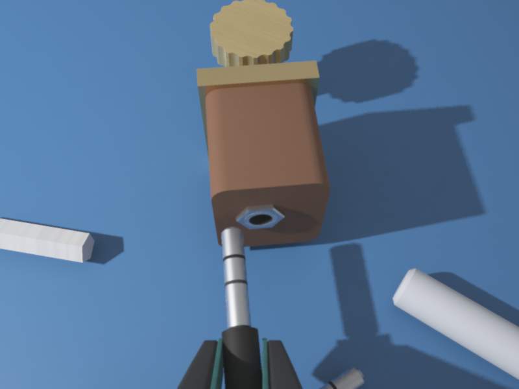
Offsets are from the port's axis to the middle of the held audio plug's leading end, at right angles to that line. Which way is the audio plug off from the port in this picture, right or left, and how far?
Left, 8.8 mm

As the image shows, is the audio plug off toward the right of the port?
No

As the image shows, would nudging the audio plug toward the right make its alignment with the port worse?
No
